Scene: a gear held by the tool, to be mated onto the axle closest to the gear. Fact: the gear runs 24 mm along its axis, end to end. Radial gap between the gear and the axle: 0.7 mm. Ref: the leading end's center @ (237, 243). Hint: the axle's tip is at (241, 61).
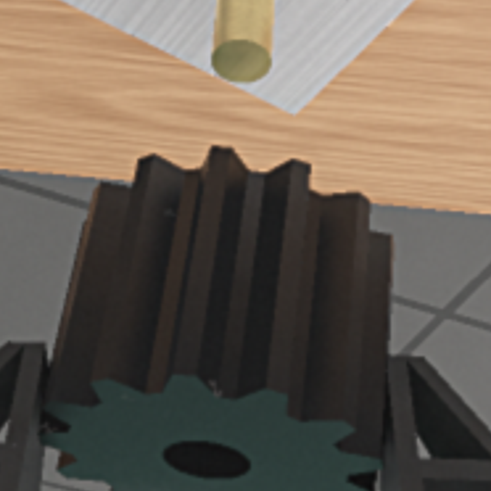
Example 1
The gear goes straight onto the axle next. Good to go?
No. Tilt the gear's tail end 3.5 degrees right and 3.3 degrees closer to the camera, pivoting on its leading end. Shift the gear 1.0 mm left and 6.4 mm closer to the camera. Then guide it straight on.
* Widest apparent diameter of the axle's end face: 61 px
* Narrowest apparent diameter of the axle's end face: 44 px
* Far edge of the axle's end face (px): (239, 83)
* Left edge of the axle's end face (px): (210, 59)
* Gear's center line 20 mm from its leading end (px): (212, 422)
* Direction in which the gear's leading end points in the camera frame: [0.13, -0.79, 0.60]
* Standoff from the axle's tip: 19.8 mm
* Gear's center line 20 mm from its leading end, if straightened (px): (225, 417)
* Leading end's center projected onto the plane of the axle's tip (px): (247, 103)
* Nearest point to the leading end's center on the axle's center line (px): (230, 203)
